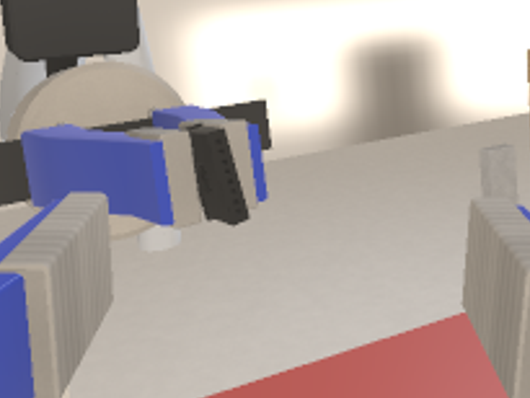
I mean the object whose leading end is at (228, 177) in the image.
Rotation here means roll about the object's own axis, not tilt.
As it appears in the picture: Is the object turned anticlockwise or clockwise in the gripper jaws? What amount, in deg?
8° anticlockwise
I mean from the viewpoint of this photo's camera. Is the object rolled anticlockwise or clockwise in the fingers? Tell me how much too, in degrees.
8° anticlockwise
